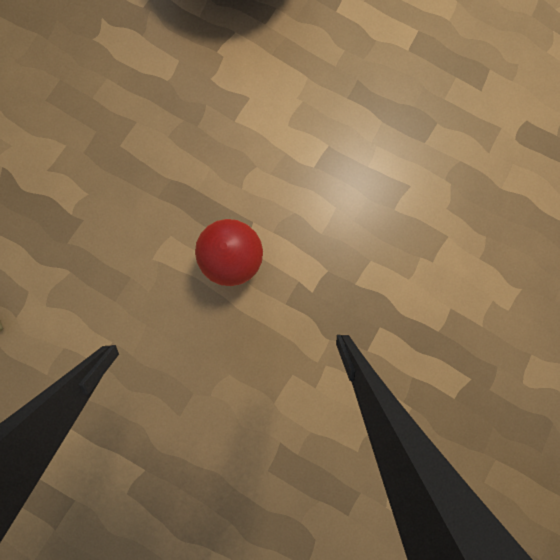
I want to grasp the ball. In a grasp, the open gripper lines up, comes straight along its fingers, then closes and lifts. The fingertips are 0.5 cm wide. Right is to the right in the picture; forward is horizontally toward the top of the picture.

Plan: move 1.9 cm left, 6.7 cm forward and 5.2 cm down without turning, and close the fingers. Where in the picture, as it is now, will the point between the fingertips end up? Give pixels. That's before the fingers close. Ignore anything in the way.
[214, 218]

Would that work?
No.

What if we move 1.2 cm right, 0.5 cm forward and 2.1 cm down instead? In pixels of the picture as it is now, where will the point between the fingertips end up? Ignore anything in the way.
[262, 325]

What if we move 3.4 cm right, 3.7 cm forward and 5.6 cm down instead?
[300, 269]

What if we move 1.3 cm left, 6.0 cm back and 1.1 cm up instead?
[177, 541]

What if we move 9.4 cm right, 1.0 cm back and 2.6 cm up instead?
[540, 391]

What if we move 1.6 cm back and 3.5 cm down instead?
[239, 364]

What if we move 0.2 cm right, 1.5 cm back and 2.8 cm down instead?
[241, 365]

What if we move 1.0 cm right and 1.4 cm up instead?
[251, 350]

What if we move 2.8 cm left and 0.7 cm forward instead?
[154, 324]
